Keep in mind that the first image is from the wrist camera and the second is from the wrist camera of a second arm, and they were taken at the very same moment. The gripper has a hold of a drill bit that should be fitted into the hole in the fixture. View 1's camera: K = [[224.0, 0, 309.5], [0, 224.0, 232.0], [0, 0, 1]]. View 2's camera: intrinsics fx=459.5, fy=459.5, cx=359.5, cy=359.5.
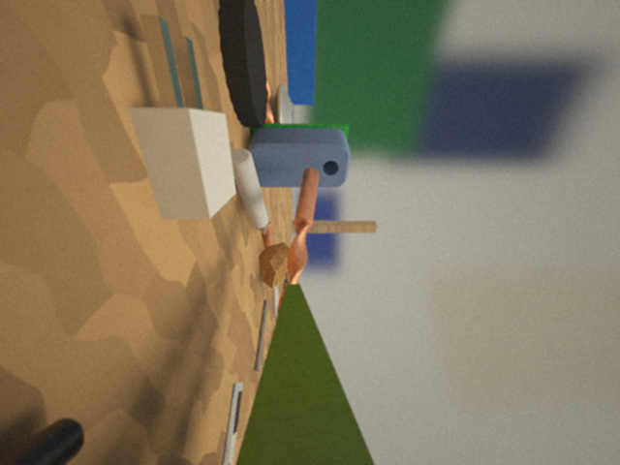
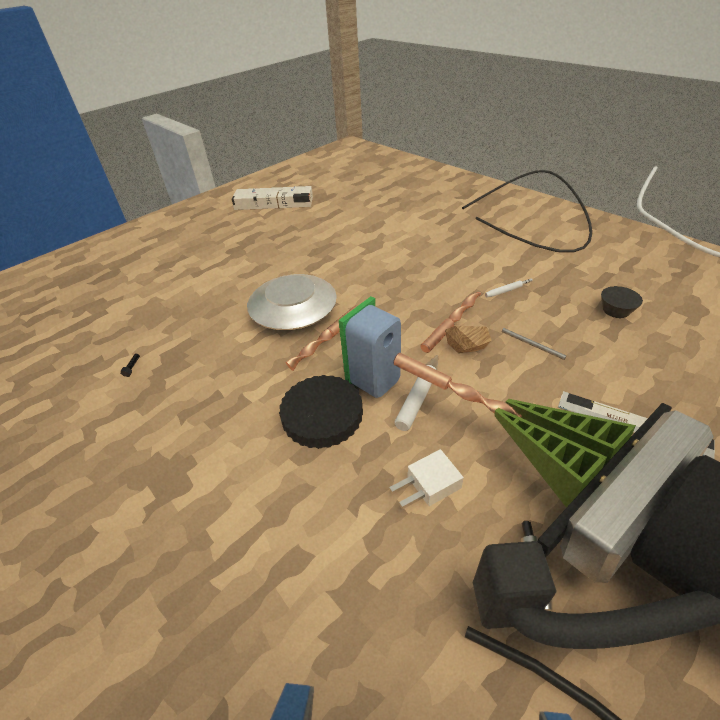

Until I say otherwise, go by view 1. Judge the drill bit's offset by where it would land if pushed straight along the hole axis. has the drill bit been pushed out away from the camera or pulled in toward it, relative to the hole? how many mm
pulled in toward the camera, 2.9 mm
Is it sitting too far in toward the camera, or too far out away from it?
Too far in toward the camera
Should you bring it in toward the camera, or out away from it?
Out away from it
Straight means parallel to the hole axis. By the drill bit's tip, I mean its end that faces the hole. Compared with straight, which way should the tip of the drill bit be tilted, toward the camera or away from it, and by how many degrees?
Away from the camera, 8°
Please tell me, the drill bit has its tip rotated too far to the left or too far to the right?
Too far to the right.
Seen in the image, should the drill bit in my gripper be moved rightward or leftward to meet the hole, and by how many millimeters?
Rightward, 12.4 mm
